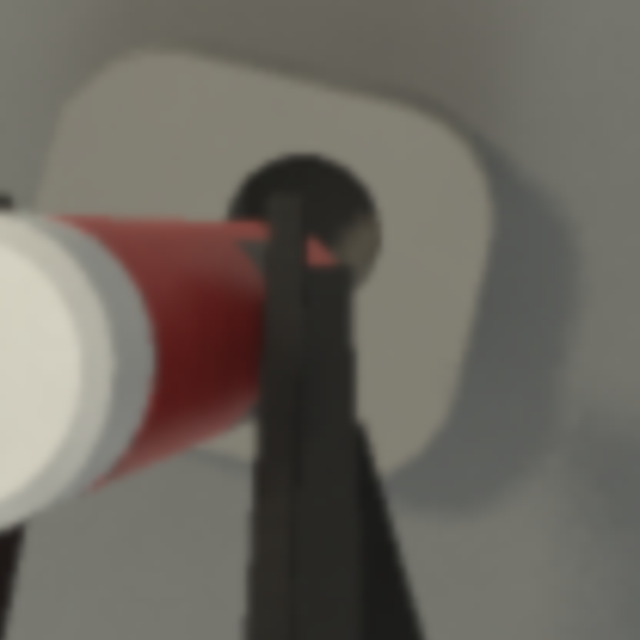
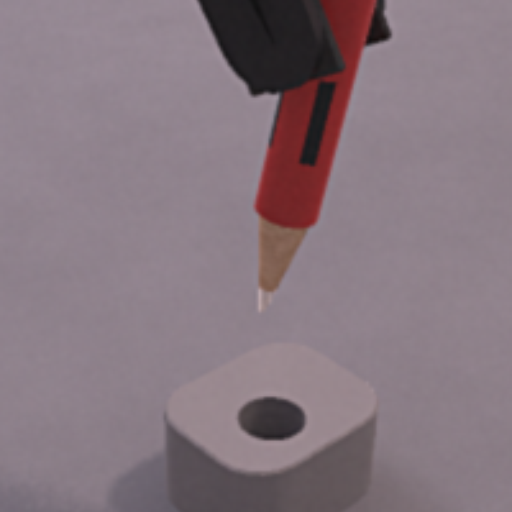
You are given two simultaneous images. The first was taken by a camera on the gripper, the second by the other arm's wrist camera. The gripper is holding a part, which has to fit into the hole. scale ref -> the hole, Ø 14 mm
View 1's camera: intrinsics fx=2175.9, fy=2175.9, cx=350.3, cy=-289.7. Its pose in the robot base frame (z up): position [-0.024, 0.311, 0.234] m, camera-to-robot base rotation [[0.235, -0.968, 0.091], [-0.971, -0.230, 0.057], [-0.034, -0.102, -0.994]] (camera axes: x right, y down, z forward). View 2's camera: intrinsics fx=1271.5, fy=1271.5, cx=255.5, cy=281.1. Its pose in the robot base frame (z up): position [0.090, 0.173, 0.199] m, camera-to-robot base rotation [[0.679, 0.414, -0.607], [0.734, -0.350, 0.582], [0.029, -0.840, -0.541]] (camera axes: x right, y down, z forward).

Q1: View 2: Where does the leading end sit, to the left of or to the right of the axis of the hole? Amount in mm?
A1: 2.8 mm left

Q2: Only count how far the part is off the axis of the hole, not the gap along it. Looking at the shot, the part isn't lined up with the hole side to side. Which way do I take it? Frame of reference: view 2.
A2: Right

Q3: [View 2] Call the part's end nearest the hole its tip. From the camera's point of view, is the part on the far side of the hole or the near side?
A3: The near side
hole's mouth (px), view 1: [302, 233]
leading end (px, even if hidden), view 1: [315, 306]
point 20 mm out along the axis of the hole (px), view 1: [288, 267]
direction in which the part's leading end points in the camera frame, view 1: [0.14, 0.23, 0.96]
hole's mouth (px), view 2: [271, 418]
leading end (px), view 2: [261, 310]
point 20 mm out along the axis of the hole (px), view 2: [275, 337]
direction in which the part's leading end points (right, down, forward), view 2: [-0.20, 0.83, 0.52]
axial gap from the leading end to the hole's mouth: 27.0 mm
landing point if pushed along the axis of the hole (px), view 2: [257, 421]
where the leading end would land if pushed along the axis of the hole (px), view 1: [330, 254]

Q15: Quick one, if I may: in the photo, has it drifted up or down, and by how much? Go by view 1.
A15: Down, 1.8 mm

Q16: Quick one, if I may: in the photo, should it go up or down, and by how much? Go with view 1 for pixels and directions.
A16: Up, 1.8 mm
